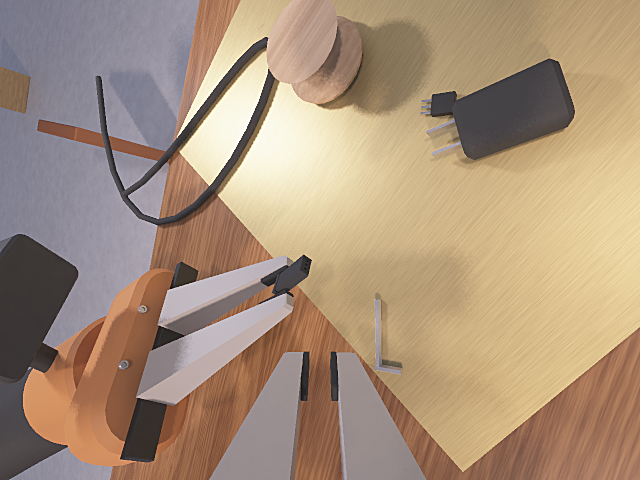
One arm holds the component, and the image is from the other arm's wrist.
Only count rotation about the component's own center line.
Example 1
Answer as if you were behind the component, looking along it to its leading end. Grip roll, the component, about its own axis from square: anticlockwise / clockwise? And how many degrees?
13° anticlockwise
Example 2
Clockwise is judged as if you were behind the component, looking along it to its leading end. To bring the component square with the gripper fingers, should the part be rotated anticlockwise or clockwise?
clockwise
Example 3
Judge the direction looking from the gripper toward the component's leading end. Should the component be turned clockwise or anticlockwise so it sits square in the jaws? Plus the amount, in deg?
13° clockwise
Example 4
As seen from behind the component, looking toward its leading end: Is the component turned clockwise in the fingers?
no
